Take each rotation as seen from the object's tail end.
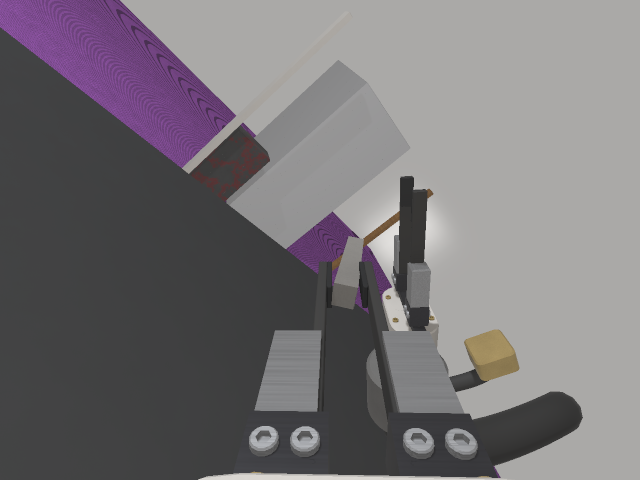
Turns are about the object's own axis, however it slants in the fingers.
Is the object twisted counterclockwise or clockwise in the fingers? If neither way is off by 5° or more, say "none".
Clockwise
